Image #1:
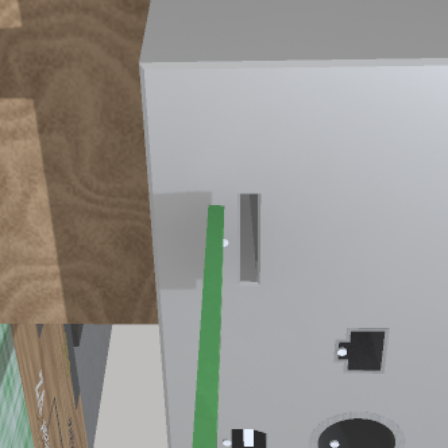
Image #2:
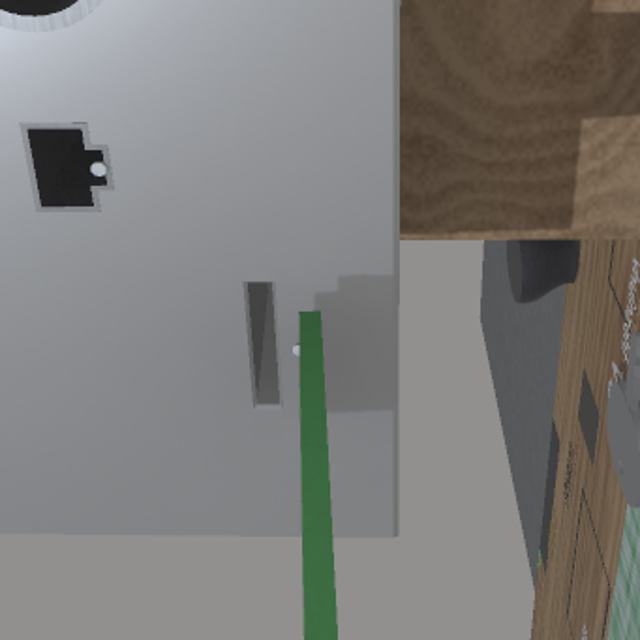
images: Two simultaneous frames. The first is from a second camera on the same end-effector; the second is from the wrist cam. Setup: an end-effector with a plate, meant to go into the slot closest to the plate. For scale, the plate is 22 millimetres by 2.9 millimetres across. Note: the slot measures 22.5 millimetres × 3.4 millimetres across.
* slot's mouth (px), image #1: (249, 241)
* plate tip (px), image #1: (215, 248)
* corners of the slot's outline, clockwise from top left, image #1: (240, 195), (258, 195), (257, 283), (240, 283)
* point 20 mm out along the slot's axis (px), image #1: (256, 337)
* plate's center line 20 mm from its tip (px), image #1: (210, 351)
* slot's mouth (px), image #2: (263, 348)
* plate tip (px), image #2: (310, 373)
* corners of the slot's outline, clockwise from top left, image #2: (246, 284), (271, 284), (279, 407), (256, 407)
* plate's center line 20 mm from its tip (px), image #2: (314, 511)
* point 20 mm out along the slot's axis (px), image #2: (251, 480)
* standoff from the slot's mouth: 3 mm
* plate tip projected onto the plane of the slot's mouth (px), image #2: (310, 355)
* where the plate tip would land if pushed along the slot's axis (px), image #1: (215, 235)
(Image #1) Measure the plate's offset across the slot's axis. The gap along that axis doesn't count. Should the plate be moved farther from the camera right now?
Yes
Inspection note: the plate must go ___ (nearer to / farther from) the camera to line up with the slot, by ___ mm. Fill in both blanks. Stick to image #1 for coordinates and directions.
Farther from, 2 mm
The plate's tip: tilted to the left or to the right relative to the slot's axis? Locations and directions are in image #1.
right
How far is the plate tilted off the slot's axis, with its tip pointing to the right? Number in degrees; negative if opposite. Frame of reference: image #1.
3
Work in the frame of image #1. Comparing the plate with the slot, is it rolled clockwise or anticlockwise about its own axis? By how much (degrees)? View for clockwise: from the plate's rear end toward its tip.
2 degrees clockwise
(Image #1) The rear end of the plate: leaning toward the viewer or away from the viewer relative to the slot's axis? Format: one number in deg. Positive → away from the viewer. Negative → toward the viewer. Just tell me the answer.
1
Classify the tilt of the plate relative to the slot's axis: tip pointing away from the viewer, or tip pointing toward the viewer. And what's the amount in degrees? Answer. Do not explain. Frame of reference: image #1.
1 degree toward
